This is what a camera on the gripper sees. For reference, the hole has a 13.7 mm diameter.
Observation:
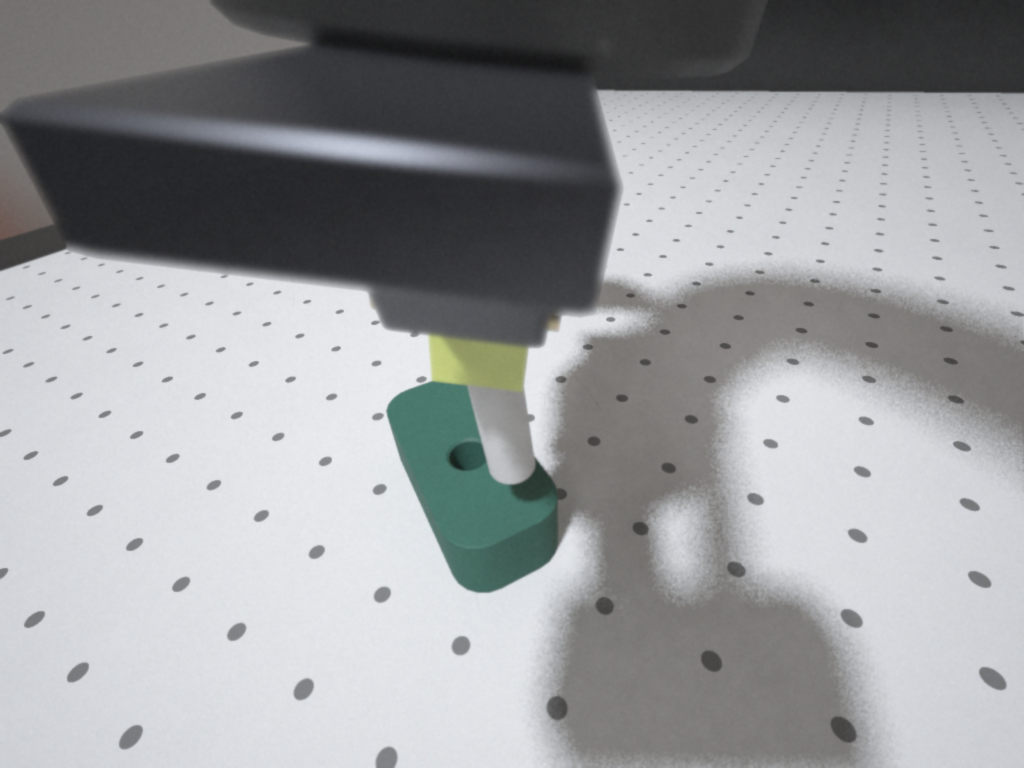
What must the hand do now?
Swing the gripped object's top 3.9 degrees right and 5.4 degrees to the far side, pivoting on its lower end. Shift the gripped object 13 mm left and 26 mm to the far side. Then slide it straight in.

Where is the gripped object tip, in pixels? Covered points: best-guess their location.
(512, 467)

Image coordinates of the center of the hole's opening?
(468, 453)

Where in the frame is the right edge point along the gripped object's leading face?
(530, 463)

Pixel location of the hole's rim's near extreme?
(469, 468)

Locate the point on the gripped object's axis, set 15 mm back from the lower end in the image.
(505, 432)

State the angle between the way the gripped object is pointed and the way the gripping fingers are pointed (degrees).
12.6

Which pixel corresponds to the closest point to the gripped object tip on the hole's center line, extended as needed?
(461, 414)

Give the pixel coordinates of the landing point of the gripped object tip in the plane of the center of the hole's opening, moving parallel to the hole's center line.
(516, 508)
